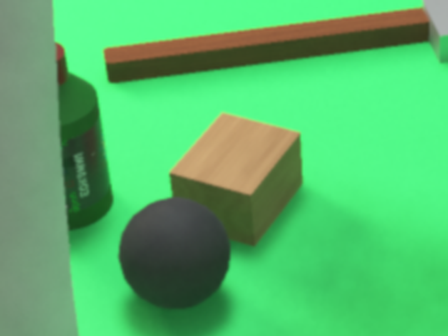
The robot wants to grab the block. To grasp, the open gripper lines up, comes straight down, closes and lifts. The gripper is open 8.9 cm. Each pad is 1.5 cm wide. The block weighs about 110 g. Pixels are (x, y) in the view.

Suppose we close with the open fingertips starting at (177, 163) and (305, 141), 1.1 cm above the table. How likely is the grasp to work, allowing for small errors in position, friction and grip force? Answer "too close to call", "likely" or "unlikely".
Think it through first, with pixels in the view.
Way in: clear.
The fingers overlap it by 3.1 cm from their tips.
They only catch its edge, so the first finger pushes it aside.
Answer: unlikely
